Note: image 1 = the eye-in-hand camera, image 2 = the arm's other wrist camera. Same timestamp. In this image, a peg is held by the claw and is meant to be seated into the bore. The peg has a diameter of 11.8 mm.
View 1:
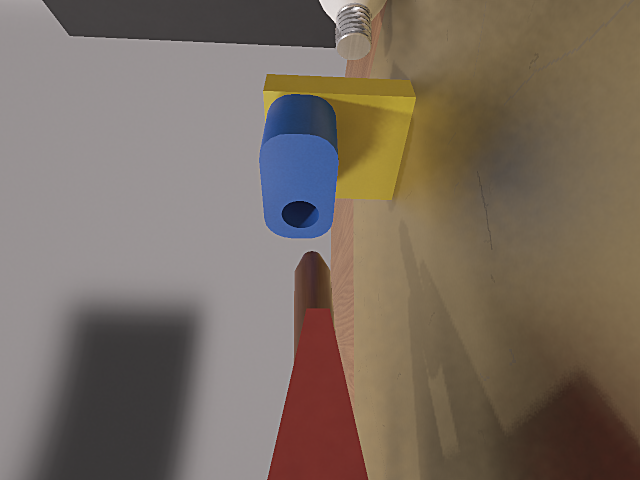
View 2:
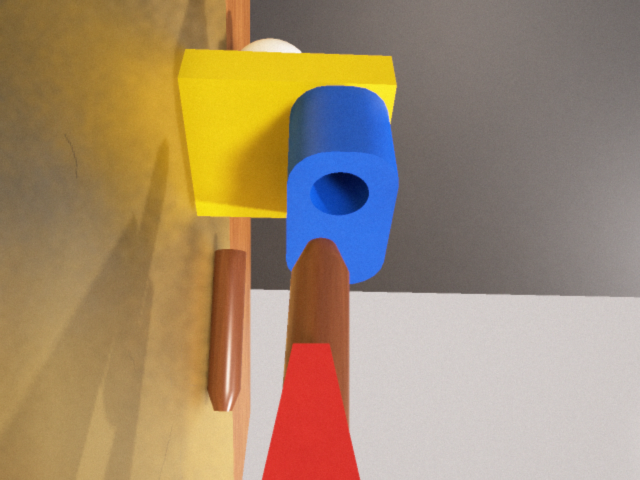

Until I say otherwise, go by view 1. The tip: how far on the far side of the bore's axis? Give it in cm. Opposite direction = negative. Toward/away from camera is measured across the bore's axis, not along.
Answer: 0.21

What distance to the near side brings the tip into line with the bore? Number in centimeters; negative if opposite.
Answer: 0.21

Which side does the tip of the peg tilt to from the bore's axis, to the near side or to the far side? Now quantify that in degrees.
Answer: far side, 4°

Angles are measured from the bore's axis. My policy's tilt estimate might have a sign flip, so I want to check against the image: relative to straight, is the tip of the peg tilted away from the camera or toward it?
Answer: The tip is tilted away from the camera.

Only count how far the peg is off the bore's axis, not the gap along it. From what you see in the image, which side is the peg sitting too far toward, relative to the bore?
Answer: The right

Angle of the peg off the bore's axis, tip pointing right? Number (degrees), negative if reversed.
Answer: -2
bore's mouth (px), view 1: (300, 215)
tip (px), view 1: (311, 257)
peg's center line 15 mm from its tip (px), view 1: (313, 292)
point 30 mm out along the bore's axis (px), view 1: (296, 280)
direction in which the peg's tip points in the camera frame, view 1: [-0.04, -0.69, 0.72]
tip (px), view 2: (321, 247)
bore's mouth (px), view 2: (339, 194)
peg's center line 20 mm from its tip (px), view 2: (318, 331)
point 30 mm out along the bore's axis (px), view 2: (344, 298)
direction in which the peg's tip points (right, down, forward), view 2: [0.04, -0.77, 0.63]
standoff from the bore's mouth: 1.86 cm
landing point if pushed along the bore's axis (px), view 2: (320, 187)
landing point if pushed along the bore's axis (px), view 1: (312, 219)

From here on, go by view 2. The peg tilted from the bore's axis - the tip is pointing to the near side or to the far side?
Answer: near side

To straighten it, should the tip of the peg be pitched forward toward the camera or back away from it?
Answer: The tip should be pitched back away from the camera.

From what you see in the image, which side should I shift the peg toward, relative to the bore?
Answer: The right

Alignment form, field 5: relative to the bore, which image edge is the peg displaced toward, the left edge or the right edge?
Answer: Left edge
